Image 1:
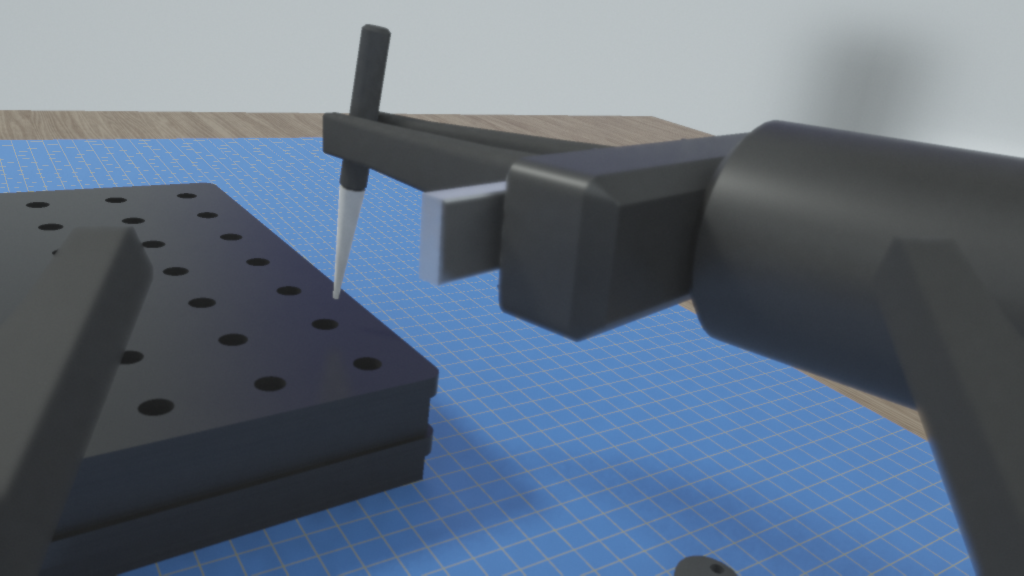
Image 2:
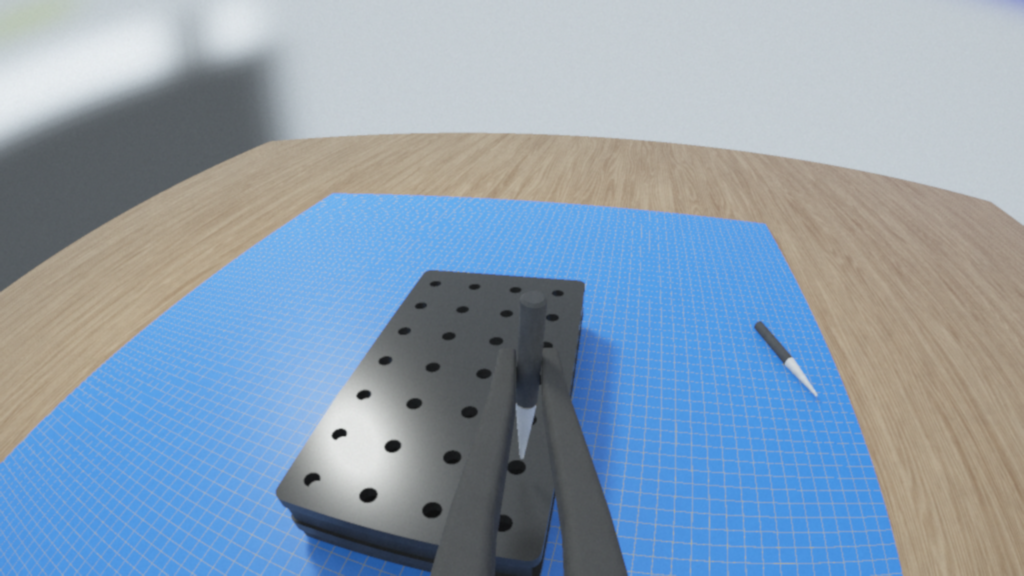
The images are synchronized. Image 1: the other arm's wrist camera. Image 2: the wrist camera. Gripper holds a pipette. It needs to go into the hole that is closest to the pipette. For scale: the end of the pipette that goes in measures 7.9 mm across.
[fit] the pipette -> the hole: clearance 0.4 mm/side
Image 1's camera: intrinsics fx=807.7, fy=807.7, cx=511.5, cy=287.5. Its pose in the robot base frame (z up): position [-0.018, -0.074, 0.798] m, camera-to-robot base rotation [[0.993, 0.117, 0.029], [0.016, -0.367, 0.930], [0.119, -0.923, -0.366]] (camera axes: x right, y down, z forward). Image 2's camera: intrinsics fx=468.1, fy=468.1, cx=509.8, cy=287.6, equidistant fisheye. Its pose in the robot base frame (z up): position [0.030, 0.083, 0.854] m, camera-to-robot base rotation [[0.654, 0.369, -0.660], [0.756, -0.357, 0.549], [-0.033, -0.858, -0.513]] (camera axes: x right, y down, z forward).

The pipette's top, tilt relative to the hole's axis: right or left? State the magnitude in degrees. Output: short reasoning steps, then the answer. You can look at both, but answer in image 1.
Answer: Tip at (335, 297)
50 mm back along its center line: (358, 148)
If it were straight, that would be at (342, 145)
The difference has a component of 16.2 px right
At about 3.4 px/mm, that's 16.2 / 3.4 = 4.8 mm
Its top leans asin(4.8 / 50) = 6° that way, so its tip points left
Answer: Right, 6°
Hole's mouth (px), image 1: (325, 324)
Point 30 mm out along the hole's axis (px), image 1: (328, 237)
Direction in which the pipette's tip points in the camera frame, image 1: [-0.22, 0.90, 0.37]
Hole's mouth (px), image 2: (516, 467)
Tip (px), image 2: (521, 457)
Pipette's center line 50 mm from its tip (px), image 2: (528, 378)
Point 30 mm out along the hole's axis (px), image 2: (514, 422)
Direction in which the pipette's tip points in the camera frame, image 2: [-0.03, 0.81, 0.58]
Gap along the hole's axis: 9.5 mm
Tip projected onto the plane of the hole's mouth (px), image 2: (522, 470)
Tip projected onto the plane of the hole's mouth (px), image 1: (334, 324)
